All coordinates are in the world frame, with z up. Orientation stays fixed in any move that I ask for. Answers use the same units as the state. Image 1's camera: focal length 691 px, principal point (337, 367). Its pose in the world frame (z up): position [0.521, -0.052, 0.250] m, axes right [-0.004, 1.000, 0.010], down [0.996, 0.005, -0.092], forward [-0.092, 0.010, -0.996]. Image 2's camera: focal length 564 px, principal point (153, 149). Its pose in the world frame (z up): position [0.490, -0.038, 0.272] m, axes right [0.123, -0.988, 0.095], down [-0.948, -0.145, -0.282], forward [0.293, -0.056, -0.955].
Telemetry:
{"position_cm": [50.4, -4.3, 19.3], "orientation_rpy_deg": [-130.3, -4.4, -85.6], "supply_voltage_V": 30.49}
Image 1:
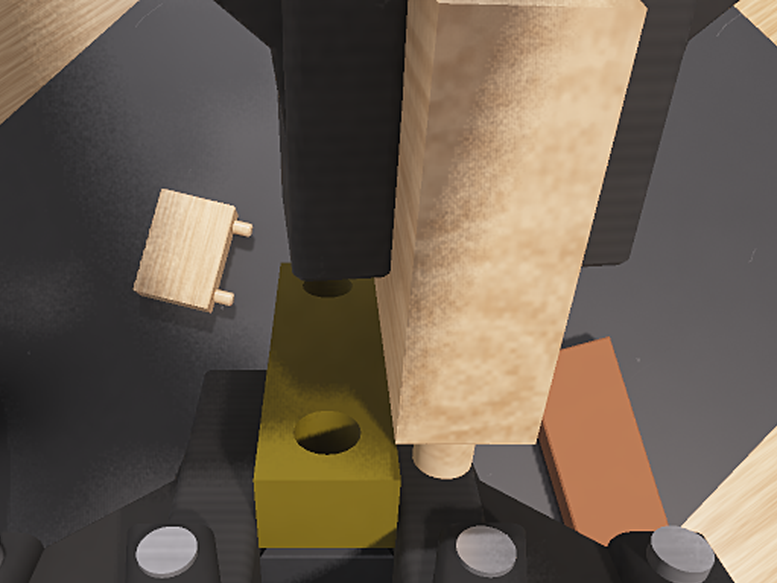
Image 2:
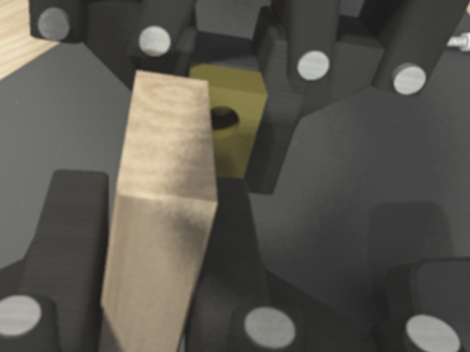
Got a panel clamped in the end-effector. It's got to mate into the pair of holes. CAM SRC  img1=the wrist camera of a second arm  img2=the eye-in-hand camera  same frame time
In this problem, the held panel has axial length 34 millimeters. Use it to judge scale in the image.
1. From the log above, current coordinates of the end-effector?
[50.4, -4.3, 19.3]
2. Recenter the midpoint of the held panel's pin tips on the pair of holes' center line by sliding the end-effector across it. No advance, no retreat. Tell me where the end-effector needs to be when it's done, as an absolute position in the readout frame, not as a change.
[50.1, -5.2, 19.0]
